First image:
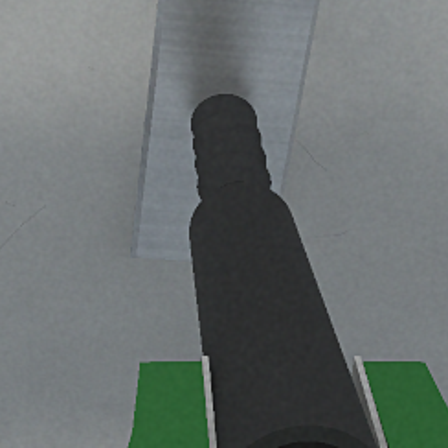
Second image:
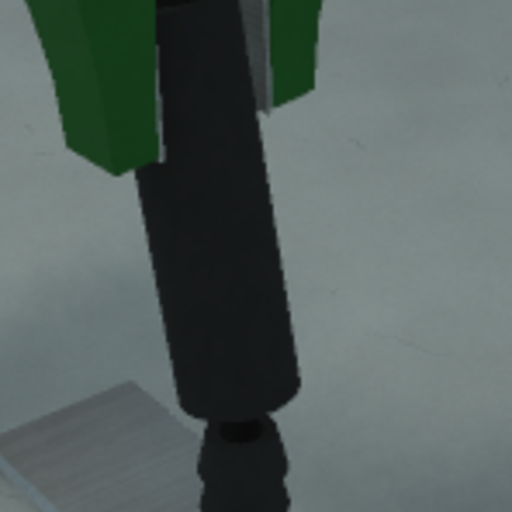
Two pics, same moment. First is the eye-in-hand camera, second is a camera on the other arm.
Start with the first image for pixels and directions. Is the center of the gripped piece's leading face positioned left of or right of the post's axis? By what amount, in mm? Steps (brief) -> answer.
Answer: Leading end at (241, 230), post at (237, 207)
Gap along the axis ≈ 5.2 mm
Pushed straight on, it lands at (237, 207)
Its miss has a component of 0.1 px left
Scale that way ≈ 7.1 px/mm
Offset = 0.1 / 7.1 = 0.0 mm
Final answer: 0.0 mm
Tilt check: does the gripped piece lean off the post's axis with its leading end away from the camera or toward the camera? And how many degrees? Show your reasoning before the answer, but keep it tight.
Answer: If it were straight, the gripped piece would be seen about 38° from end-on
It's seen about 28° from end-on
Its rear end leans 38 - 28 = 10° toward the camera, so its leading end points away from the camera
Final answer: away, 10°
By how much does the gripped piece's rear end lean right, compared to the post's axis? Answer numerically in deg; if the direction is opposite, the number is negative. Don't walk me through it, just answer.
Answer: 2
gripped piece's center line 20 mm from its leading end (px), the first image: (261, 312)
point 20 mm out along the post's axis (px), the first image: (254, 306)
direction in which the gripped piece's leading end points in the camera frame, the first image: [0.00, -0.23, 0.97]
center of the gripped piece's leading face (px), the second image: (240, 393)
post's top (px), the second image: (241, 429)
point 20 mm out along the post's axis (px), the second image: (234, 286)
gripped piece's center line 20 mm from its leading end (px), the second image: (212, 236)
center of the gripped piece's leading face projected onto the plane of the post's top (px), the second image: (241, 430)
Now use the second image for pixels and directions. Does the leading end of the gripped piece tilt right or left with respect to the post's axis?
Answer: right
